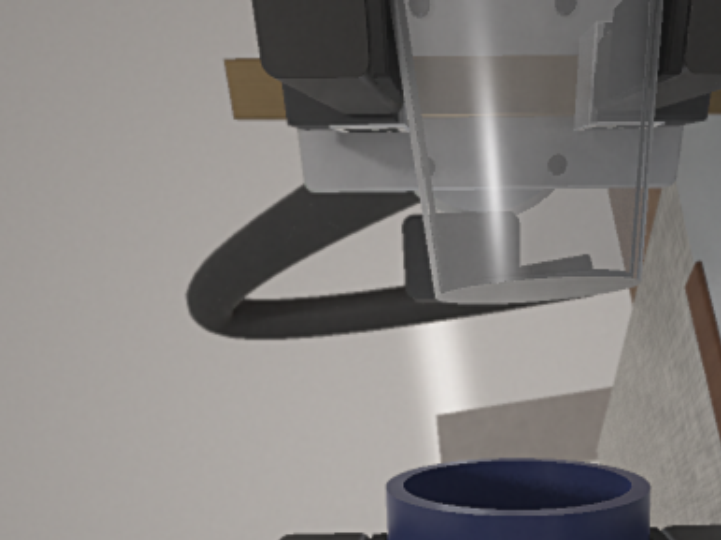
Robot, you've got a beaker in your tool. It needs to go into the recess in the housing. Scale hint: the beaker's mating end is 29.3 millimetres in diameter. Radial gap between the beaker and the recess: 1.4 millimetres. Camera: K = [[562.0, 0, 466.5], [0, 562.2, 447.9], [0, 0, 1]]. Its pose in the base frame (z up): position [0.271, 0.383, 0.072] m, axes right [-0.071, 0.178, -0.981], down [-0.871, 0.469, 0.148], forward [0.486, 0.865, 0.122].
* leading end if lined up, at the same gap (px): [514, 288]
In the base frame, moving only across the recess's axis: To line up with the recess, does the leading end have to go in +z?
yes
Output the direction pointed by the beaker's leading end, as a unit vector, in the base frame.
[-0.79, 0.61, 0.10]
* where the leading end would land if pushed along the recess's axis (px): [535, 472]
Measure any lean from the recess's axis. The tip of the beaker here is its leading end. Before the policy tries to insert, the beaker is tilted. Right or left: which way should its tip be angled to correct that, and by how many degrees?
Left, 2 degrees
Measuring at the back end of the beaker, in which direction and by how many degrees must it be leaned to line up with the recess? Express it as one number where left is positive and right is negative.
-2°
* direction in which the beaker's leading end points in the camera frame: [0.06, 0.99, 0.16]
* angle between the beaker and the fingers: 73 degrees
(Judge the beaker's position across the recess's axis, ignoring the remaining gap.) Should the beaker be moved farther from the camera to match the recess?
No
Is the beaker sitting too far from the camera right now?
Yes
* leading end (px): [536, 292]
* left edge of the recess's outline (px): [405, 479]
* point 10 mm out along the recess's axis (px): [515, 410]
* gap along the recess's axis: 26.8 mm
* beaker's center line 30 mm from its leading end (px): [526, 66]
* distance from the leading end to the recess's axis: 6.4 mm
